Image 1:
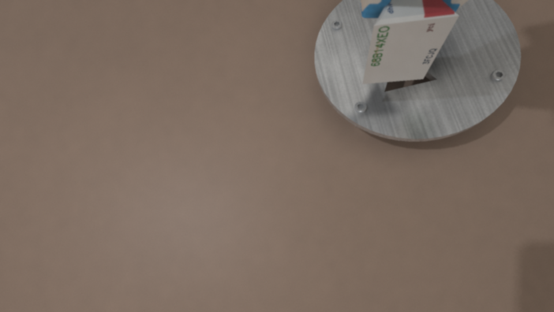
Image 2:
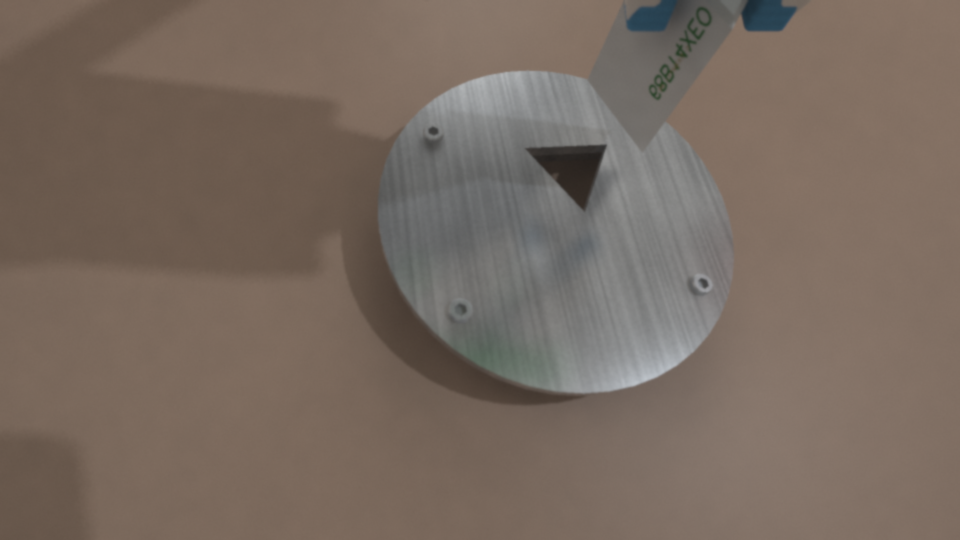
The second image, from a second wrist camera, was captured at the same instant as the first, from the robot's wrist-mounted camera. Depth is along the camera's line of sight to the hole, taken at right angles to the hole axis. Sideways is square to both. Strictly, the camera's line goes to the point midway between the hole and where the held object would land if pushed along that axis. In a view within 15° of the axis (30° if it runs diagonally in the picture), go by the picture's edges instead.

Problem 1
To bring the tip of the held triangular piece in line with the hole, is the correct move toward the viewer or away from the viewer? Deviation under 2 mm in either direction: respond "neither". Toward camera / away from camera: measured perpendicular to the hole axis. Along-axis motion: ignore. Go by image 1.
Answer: away

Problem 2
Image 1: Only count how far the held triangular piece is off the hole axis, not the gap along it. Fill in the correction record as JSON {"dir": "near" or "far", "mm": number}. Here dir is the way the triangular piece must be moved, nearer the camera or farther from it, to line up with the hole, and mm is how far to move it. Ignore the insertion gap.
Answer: {"dir": "far", "mm": 11.2}

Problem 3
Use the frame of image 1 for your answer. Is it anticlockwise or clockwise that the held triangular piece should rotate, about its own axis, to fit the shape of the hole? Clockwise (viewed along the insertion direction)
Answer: anticlockwise

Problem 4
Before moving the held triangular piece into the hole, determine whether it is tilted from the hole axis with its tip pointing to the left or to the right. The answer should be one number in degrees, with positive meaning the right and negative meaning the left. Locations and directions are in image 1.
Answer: 0
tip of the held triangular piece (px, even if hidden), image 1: (390, 68)
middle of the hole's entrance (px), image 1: (406, 73)
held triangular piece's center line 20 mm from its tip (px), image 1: (400, 37)
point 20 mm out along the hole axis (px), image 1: (417, 47)
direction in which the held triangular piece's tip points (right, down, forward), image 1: [0.18, 0.28, 0.94]
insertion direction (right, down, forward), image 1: [0.18, 0.28, 0.94]
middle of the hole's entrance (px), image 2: (572, 167)
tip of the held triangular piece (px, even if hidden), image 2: (633, 110)
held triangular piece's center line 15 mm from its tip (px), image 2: (662, 64)
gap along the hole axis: 16.6 mm
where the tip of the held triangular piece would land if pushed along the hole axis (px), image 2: (608, 150)
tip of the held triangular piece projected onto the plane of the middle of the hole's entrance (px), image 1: (383, 88)
